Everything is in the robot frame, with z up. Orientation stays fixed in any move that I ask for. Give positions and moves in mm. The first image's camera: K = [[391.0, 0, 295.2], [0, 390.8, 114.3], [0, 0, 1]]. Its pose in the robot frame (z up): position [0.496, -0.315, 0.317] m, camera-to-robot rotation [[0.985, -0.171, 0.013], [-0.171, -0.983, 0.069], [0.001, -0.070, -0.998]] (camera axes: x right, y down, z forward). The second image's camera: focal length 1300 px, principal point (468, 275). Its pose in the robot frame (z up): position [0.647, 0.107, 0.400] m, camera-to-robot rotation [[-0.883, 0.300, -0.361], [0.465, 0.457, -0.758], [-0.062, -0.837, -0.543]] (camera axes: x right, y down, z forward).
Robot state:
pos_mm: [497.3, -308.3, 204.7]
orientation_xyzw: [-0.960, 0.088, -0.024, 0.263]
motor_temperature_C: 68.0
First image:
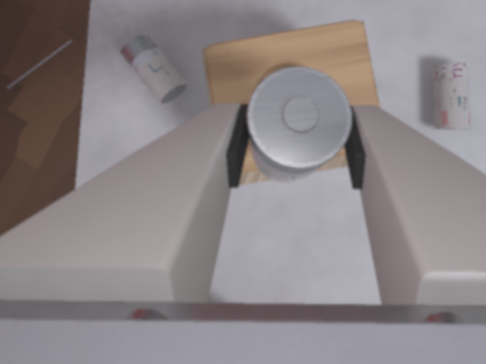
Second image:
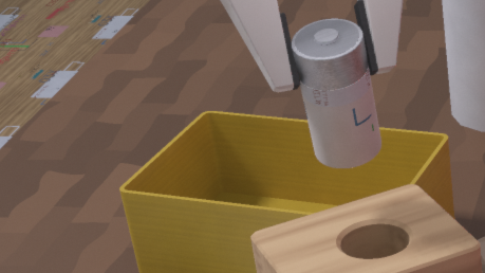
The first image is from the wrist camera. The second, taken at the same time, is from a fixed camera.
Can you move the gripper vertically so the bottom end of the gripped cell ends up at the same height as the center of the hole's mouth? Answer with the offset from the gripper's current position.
[0.0, 0.0, -27.6]
